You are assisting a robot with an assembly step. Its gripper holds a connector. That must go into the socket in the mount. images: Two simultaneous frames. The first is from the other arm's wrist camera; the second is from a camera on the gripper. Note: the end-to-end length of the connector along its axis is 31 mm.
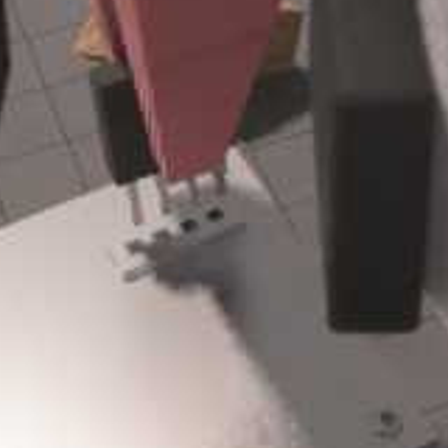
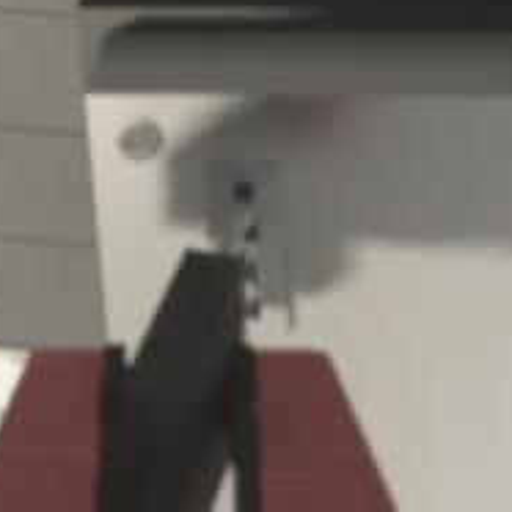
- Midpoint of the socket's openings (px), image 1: (175, 229)
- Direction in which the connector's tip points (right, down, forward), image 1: [0.12, 0.90, 0.43]
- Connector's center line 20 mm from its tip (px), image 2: (189, 401)

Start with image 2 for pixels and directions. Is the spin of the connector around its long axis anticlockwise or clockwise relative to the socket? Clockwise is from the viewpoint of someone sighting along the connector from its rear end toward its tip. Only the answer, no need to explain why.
Clockwise

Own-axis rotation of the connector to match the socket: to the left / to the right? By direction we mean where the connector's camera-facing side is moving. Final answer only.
Left
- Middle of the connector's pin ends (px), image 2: (243, 273)

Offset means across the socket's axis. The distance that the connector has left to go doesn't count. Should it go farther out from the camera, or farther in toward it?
Farther out from the camera, 1 mm.
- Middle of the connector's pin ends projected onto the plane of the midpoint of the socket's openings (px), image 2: (246, 243)
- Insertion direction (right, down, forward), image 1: [0.04, 0.82, 0.58]
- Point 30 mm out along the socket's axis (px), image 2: (222, 453)

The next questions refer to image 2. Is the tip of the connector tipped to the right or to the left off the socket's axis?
Right
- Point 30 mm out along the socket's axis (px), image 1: (164, 106)
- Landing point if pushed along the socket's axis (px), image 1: (182, 227)
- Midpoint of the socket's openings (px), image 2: (245, 252)
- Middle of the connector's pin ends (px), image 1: (180, 207)

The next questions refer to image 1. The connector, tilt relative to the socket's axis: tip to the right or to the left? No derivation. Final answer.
Right
